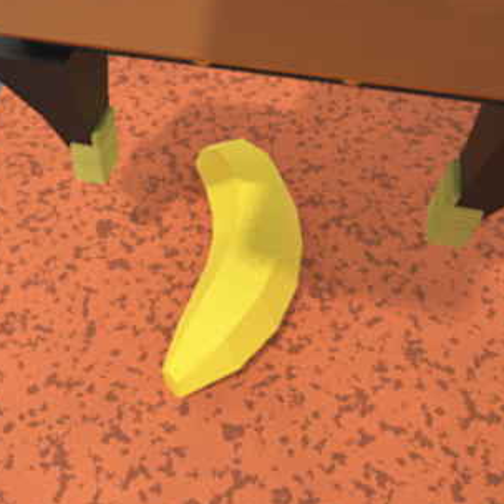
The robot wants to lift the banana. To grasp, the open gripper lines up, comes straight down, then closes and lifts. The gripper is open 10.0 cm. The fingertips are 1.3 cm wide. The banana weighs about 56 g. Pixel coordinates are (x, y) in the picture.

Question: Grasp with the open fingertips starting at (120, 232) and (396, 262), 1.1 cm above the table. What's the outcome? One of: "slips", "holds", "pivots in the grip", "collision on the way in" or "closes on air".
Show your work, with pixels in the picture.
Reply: Way in: clear.
The fingers overlap it by 1.7 cm from their tips.
Width at the pads: 3.2 cm
Once gripped, the pads press on it head-on.
Weight: about 56 g
Center of mass: (242, 242), 0.5 cm horizontally from the middle of where it's gripped
The pads can hold that.
Answer: holds
